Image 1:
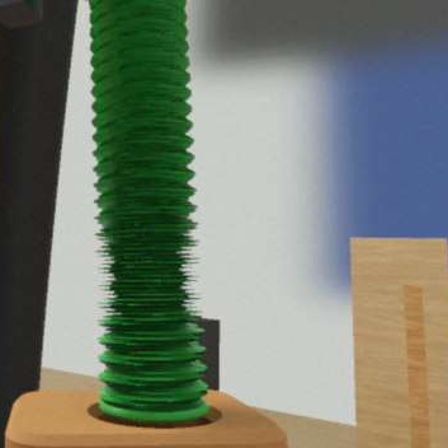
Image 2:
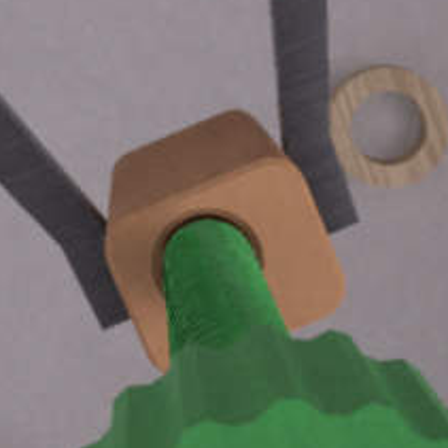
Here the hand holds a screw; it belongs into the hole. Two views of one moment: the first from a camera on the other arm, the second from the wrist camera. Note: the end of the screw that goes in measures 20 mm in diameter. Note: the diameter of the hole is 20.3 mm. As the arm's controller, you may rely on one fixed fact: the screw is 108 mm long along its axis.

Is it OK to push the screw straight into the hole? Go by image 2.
Yes. It's lined up and straight, so push it straight in.
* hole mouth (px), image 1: (153,410)
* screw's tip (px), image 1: (153,409)
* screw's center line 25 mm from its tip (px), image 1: (147,267)
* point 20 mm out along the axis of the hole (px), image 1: (148,296)
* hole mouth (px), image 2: (207,263)
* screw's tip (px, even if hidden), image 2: (207,264)
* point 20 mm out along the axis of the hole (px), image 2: (217,299)
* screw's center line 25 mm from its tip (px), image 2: (219,309)
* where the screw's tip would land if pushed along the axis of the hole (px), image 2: (207,264)
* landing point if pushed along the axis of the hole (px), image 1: (153,410)
